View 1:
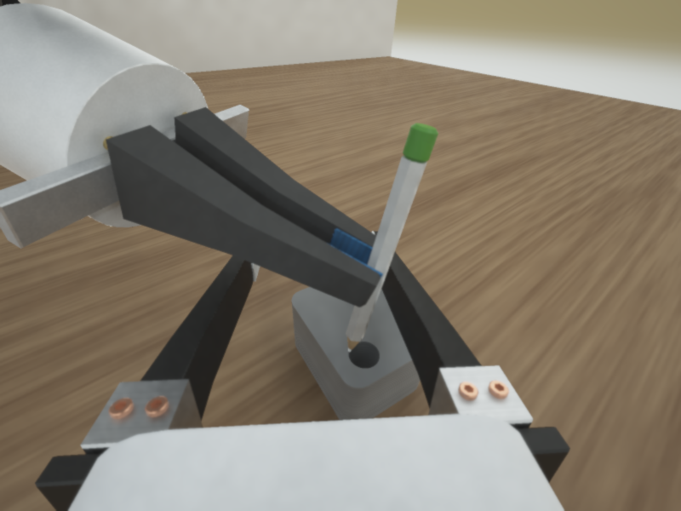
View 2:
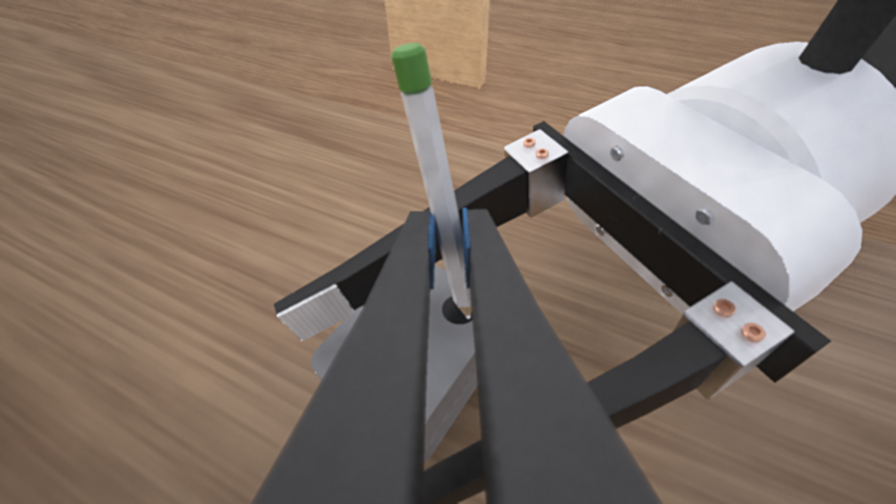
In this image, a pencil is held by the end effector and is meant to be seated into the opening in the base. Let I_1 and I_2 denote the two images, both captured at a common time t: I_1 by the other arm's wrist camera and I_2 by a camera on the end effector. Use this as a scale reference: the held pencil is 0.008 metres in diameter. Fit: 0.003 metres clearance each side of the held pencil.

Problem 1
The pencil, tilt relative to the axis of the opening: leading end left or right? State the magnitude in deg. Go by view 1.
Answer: 9° left

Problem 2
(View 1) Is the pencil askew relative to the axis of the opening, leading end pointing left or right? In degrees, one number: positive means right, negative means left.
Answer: -9

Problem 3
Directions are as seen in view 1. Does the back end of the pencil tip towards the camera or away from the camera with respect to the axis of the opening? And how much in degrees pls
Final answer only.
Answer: 7° away

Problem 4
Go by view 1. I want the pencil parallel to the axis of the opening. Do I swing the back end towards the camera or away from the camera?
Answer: Towards

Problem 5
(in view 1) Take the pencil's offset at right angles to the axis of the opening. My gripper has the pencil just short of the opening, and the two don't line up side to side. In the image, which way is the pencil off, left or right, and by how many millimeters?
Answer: Left, 7 mm

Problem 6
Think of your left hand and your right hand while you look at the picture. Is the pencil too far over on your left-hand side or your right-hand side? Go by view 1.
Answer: It's too far over on the left-hand side.

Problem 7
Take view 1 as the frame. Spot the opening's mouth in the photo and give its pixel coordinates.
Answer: x=364, y=354

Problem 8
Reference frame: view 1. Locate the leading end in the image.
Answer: x=349, y=351

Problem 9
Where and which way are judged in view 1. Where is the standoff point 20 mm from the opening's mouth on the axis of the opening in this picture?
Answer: x=368, y=325

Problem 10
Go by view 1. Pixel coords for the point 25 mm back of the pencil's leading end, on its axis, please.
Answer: x=363, y=309

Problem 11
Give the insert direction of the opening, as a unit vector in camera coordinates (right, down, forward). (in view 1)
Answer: [-0.04, 0.78, 0.62]

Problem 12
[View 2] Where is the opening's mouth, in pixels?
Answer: x=459, y=309

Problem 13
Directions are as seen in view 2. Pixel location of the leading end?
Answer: x=468, y=318

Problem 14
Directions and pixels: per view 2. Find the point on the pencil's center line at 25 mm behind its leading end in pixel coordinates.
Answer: x=457, y=270

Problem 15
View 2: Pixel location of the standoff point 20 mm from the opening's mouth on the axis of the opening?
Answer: x=459, y=277

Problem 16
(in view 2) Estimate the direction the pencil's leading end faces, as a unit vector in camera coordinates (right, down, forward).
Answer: [0.18, 0.74, 0.65]

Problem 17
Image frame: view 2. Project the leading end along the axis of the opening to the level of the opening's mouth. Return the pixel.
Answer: x=468, y=322

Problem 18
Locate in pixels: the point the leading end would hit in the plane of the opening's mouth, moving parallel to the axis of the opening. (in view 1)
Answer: x=348, y=355

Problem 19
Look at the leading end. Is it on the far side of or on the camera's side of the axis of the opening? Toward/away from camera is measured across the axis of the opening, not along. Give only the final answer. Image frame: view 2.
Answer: Camera's side

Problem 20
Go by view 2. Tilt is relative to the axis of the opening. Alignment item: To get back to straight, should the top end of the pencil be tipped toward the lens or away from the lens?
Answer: The top end should be tipped 7° toward the lens.

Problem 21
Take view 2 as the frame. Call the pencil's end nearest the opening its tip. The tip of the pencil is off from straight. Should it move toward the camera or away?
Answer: away
